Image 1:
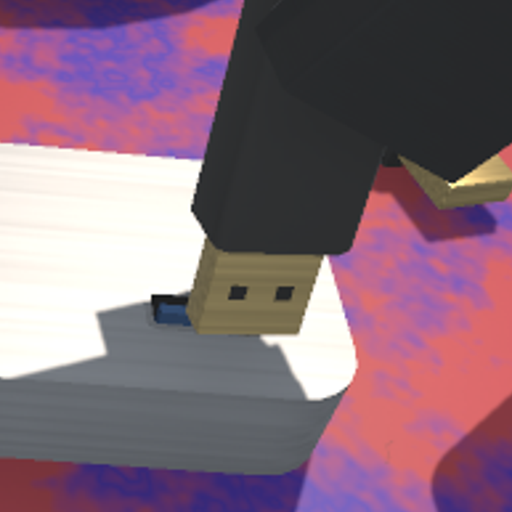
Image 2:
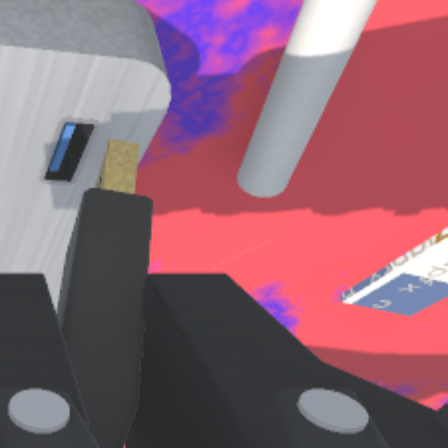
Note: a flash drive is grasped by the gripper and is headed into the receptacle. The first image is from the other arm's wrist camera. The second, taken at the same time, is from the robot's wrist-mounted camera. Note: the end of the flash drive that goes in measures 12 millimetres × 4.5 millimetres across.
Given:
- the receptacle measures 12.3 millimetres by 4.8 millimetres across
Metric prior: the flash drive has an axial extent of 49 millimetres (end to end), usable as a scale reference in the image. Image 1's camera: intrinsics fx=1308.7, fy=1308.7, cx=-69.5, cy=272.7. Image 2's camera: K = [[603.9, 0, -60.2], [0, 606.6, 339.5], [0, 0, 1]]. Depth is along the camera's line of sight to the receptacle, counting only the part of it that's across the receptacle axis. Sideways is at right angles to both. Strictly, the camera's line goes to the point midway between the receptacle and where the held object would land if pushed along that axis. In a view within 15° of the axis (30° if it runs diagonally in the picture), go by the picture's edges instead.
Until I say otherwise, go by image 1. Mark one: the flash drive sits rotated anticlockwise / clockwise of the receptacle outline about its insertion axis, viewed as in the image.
anticlockwise

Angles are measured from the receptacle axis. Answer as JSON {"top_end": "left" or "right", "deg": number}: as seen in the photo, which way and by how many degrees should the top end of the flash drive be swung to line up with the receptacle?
{"top_end": "right", "deg": 5.4}

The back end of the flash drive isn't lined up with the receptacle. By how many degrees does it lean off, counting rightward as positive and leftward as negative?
-5.4°

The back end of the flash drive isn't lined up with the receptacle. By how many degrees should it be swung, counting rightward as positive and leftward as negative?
+5.4°

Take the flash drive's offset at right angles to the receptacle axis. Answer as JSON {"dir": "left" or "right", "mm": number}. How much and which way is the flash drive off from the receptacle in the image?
{"dir": "right", "mm": 4}

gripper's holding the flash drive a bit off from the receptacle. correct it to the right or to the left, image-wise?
to the left

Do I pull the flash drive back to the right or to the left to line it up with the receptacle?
left

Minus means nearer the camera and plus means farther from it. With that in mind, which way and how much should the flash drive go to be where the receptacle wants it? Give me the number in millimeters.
+5 mm

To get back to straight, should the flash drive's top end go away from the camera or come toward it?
Toward

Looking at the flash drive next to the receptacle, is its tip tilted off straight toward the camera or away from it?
Its tip is tilted off toward the camera.
